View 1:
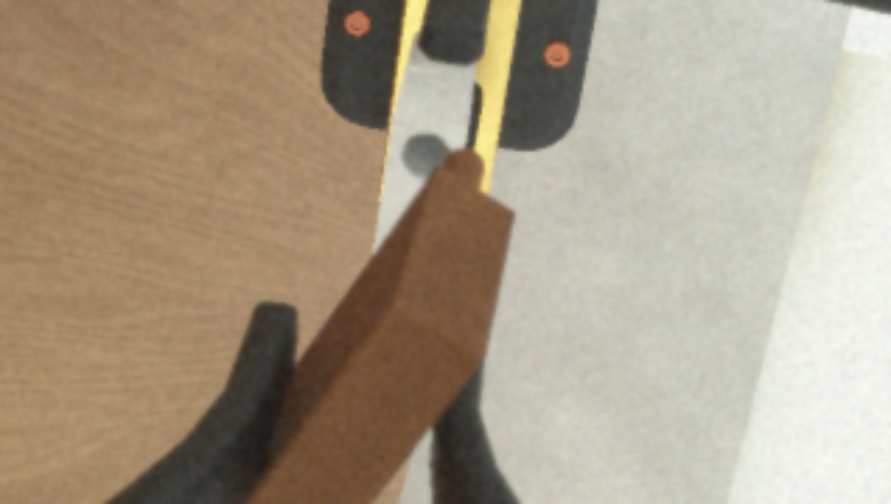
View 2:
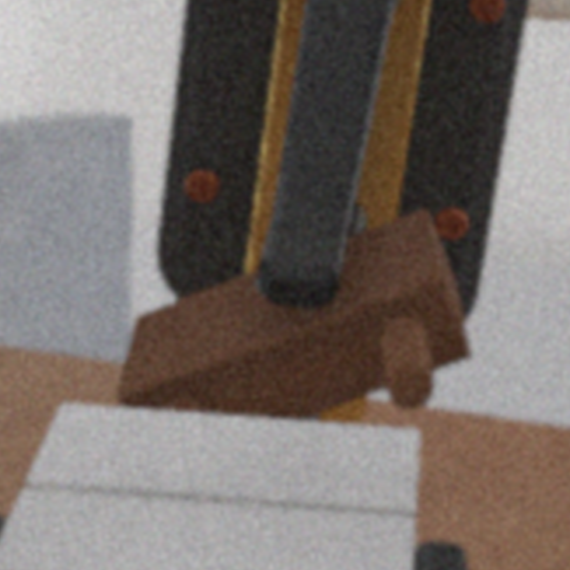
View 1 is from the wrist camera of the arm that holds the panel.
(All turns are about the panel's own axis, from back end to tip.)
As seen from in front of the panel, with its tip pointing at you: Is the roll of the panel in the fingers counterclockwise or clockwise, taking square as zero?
Counterclockwise
